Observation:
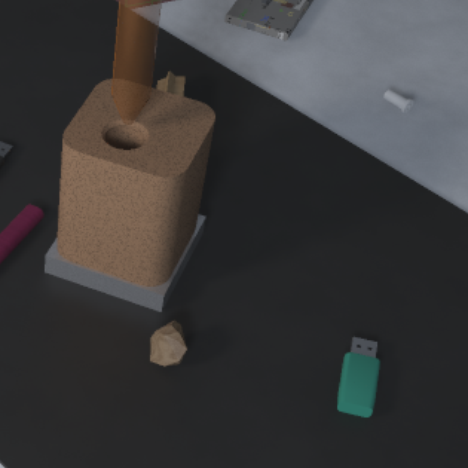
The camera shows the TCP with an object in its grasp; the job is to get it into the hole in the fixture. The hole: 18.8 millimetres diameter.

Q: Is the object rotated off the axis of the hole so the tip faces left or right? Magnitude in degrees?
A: Right, 0.2°
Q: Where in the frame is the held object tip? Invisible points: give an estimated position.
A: [128, 121]
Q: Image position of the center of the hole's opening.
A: [125, 134]
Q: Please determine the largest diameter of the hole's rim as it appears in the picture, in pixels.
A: 40 px
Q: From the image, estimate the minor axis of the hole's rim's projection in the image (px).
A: 25 px
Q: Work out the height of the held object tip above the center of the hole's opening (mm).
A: 7.0 mm
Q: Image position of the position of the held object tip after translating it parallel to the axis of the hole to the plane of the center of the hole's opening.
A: [126, 133]
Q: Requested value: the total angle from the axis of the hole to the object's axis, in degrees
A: 0.3°
